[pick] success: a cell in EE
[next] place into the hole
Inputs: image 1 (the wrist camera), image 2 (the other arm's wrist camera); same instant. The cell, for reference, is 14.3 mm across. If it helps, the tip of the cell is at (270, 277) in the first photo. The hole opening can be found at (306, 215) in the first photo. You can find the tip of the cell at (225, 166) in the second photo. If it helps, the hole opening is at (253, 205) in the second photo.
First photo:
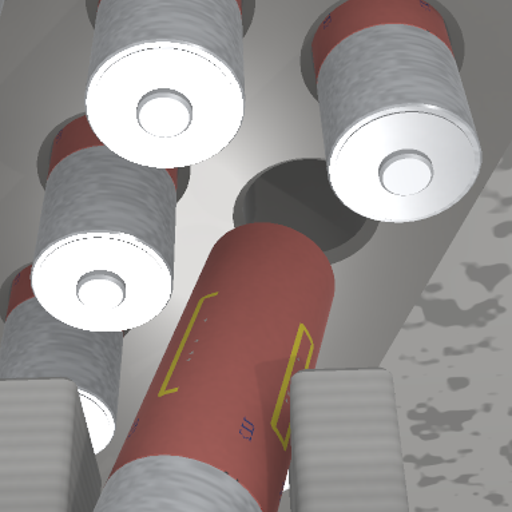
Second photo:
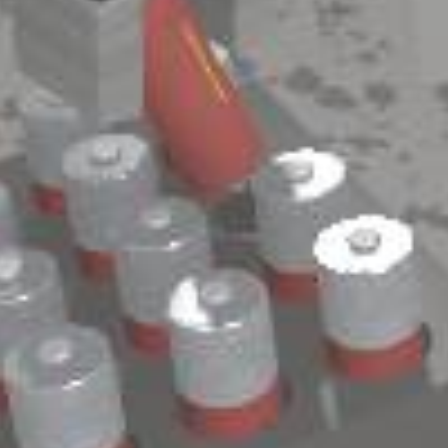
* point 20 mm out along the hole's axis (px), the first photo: (319, 346)
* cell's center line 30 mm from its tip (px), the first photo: (202, 468)
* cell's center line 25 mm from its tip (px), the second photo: (158, 44)
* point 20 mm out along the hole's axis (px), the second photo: (238, 101)
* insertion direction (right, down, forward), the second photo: [0.06, 0.89, 0.45]
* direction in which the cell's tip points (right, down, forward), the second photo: [0.35, 0.81, 0.46]
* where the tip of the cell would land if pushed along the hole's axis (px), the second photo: (233, 217)
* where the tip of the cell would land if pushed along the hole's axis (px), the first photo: (267, 216)
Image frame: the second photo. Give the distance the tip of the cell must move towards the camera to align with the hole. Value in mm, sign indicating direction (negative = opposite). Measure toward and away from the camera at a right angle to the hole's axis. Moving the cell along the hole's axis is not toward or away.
-2.8
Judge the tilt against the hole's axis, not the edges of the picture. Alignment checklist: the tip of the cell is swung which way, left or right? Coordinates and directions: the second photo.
right
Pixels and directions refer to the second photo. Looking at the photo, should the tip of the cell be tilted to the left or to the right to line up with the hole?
To the left.
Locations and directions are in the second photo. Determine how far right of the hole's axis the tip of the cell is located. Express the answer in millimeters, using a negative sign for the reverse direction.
-3.6
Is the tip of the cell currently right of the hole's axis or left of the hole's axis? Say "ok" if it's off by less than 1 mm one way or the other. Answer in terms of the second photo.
left
